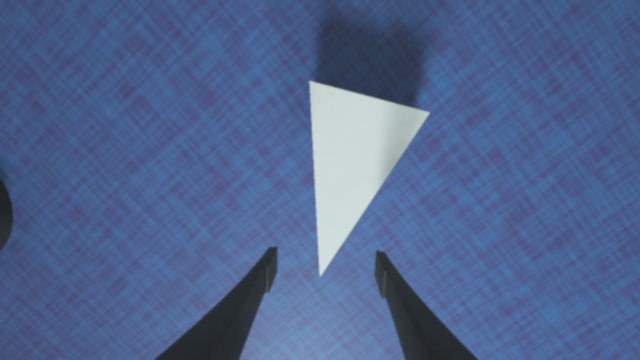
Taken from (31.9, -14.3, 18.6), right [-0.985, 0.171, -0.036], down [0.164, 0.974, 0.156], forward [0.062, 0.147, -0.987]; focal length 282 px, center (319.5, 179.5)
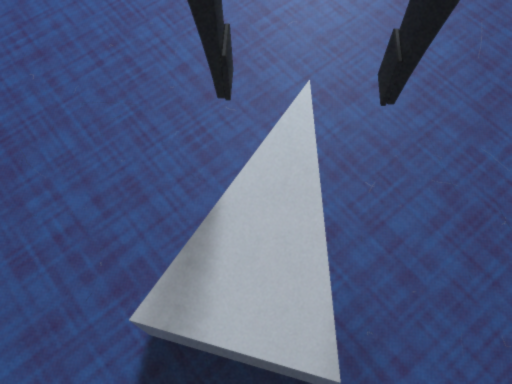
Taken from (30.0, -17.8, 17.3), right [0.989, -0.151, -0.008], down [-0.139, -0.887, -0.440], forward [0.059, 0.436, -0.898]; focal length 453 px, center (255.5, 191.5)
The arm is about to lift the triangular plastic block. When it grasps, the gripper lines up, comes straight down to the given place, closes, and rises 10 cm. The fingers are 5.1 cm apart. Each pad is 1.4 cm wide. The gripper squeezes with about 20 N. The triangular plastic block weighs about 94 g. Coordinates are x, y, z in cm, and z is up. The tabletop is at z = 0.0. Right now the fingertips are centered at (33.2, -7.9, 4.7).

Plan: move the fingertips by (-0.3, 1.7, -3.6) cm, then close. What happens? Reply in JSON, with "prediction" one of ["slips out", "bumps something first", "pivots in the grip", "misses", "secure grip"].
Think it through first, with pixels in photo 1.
Open fingertips: (297, 259) and (375, 262)
Their height above the table: 1.1 cm
Way in: clear.
The fingers overlap it by 1.8 cm from their tips.
Width at the pads: 0.5 cm
Once gripped, the pads press on it about 15° from head-on.
Weight: about 94 g
Center of mass: (350, 159), 6.6 cm horizontally from the middle of where it's gripped
The pads can hold that.
Answer: {"prediction": "secure grip"}

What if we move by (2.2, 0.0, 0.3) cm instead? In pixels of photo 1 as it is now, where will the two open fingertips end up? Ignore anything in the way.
(236, 267) and (334, 271)

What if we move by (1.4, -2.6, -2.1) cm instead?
(252, 205) and (339, 208)

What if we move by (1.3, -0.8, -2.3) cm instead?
(261, 232) and (345, 235)

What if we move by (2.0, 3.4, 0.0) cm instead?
(254, 322) and (346, 327)

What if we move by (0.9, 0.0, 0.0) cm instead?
(262, 261) and (358, 265)

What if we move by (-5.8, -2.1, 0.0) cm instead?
(382, 202) and (485, 205)

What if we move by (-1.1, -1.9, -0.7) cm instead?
(292, 217) and (387, 221)

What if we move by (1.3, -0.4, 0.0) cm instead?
(252, 255) and (349, 259)
